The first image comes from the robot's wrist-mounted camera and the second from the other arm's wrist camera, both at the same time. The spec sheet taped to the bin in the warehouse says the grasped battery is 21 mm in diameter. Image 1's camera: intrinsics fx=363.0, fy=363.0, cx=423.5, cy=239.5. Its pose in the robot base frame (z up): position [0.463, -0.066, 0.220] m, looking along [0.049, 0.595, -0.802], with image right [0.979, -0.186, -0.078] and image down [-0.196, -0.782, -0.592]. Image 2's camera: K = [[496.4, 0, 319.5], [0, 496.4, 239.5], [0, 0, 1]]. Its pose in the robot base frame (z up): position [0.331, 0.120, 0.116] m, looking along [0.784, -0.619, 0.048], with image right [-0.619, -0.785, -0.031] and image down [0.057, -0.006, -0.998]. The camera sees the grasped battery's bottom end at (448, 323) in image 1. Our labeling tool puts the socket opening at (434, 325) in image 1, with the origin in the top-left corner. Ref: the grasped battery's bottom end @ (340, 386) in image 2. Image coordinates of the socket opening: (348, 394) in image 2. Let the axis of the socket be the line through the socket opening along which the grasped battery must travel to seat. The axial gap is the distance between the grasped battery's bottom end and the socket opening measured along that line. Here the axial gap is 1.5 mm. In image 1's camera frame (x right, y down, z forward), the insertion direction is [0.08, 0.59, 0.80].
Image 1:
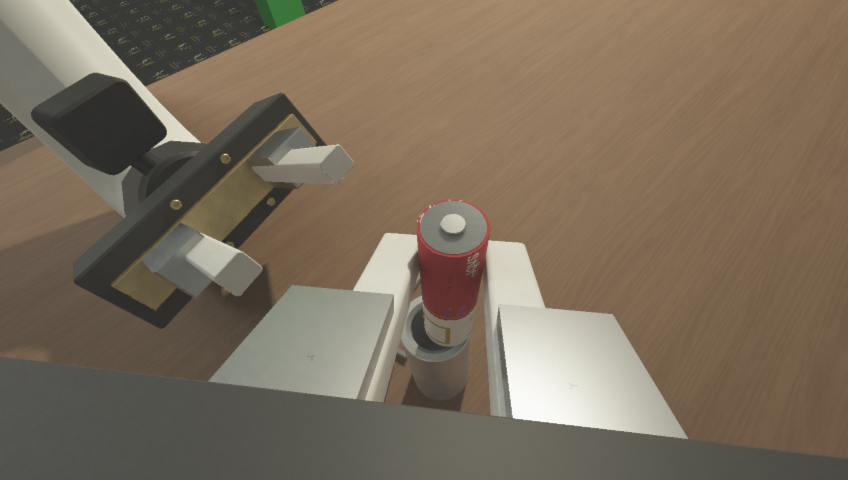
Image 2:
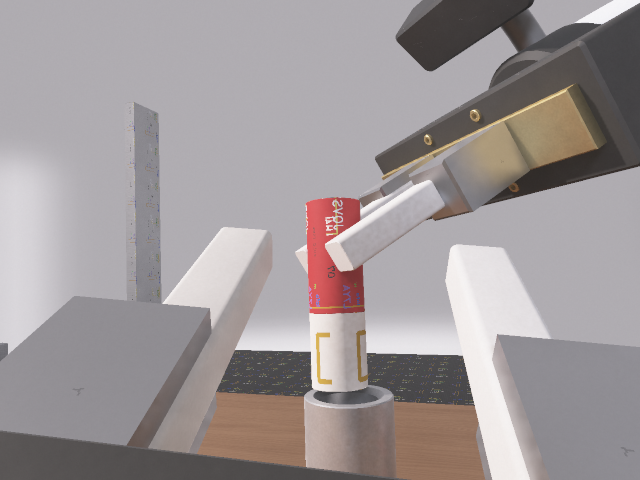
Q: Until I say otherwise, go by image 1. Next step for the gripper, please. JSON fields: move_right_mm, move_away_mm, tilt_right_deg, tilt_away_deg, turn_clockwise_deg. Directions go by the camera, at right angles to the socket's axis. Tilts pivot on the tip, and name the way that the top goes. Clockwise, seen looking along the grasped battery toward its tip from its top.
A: {"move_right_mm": -6.1, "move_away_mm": 0.4, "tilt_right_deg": -2, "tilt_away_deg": 1, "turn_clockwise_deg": 0}
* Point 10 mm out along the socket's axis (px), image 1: (433, 315)
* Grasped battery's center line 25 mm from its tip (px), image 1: (449, 297)
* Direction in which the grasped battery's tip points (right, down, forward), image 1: [0.03, 0.58, 0.81]
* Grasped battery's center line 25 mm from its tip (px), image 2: (337, 319)
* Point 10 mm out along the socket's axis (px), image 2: (347, 366)
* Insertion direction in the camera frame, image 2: [0.03, 1.00, -0.05]
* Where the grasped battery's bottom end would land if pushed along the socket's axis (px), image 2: (340, 390)
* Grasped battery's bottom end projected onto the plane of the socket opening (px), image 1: (448, 324)
